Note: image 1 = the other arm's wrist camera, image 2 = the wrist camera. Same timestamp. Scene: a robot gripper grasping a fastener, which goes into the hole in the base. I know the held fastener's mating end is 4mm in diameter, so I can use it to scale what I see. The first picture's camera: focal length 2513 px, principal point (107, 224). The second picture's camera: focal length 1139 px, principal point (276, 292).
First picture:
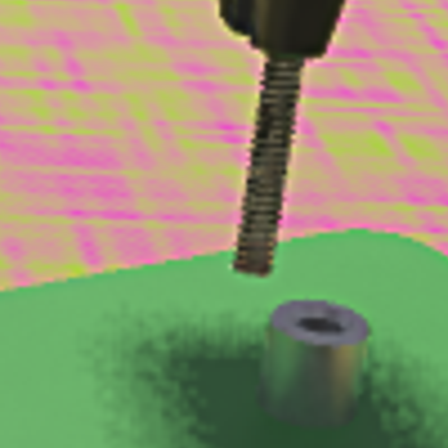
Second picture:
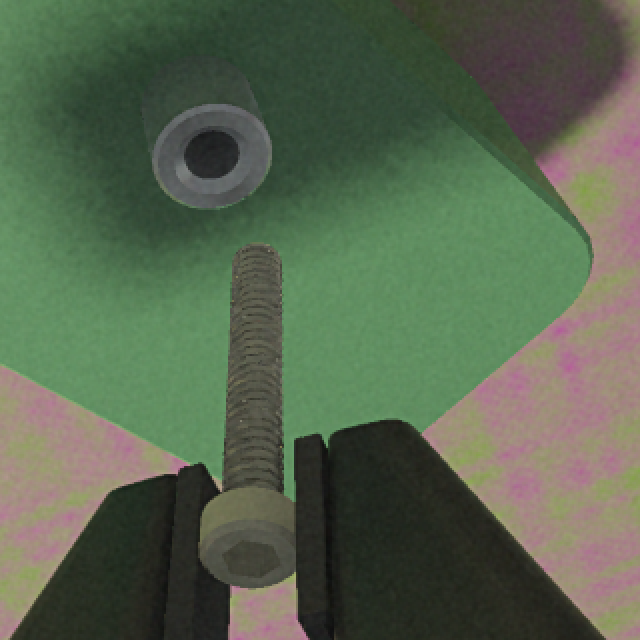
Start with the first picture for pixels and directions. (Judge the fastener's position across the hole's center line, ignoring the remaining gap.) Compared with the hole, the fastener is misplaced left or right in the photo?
Left

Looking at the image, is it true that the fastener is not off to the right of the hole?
Yes

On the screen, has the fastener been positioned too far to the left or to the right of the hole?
It has been positioned too far to the left.

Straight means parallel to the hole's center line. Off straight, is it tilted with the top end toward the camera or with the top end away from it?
Top away

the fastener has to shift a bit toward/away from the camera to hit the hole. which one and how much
away, 2.1 mm

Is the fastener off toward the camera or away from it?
toward
